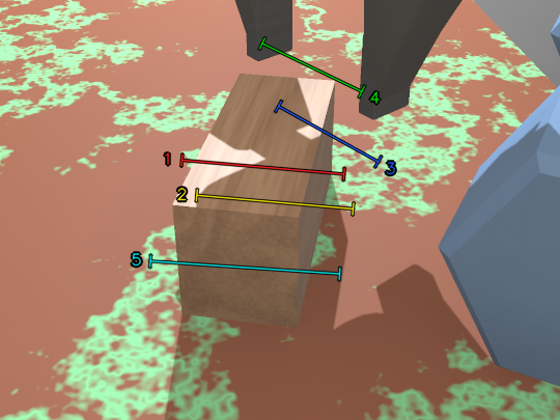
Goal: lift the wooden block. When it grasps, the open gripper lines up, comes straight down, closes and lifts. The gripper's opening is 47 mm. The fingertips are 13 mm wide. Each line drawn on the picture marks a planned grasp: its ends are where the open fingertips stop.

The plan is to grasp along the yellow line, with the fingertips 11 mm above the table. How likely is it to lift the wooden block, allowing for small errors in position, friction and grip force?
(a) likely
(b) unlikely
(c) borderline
a
